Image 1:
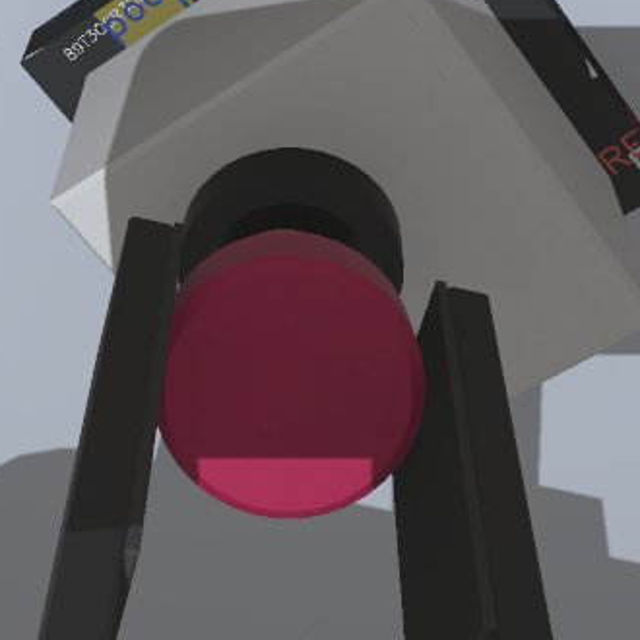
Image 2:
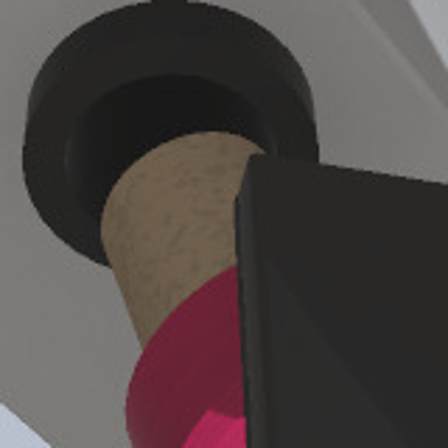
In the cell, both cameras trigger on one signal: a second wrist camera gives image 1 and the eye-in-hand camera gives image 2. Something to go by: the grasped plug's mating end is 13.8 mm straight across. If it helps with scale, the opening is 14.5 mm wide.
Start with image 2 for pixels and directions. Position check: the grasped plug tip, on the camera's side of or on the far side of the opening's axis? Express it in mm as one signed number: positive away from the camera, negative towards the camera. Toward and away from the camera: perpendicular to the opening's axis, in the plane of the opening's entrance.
-0.5
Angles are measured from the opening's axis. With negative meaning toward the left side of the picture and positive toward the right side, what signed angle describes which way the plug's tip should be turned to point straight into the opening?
+19.0°
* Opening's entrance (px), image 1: [290, 273]
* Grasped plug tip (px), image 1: [283, 299]
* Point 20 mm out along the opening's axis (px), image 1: [287, 416]
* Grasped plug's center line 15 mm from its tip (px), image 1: [286, 352]
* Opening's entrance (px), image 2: [171, 163]
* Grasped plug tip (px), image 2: [191, 210]
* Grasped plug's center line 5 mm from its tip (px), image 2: [217, 256]
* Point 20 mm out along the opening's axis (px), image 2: [172, 364]
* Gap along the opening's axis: 6.0 mm
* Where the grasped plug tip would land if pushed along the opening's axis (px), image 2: [190, 156]
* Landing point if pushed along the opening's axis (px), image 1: [284, 261]
